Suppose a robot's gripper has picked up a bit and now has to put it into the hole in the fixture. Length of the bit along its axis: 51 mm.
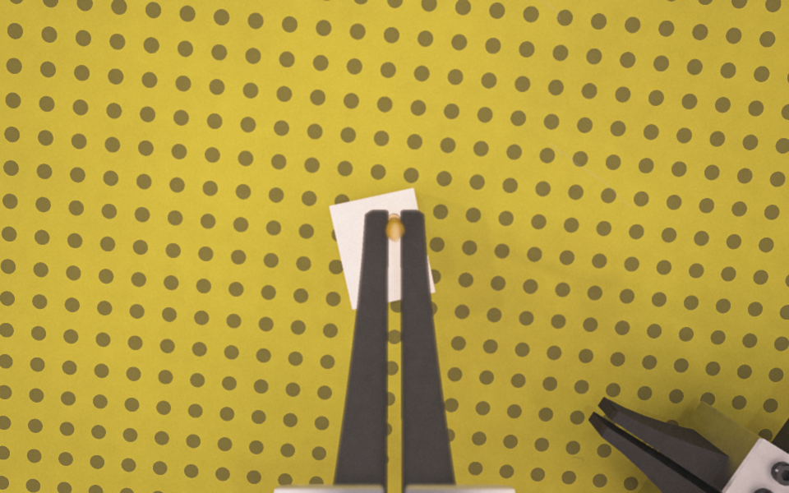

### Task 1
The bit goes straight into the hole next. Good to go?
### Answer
Yes. It's lined up and straight, so slide it straight in.
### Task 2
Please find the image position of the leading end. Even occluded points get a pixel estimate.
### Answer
(393, 219)
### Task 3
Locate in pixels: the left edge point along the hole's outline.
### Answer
(387, 219)
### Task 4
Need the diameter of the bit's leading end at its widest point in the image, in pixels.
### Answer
11
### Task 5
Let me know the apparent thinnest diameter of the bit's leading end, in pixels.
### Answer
11
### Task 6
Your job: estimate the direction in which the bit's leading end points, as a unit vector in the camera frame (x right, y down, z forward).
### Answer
[-0.01, -0.10, 1.00]
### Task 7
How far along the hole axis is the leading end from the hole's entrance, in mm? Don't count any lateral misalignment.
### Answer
Can't tell exactly when looking along the axis: roughly 0 to 9 mm. A side view would settle it.
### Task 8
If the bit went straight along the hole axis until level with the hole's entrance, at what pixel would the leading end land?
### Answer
(393, 219)
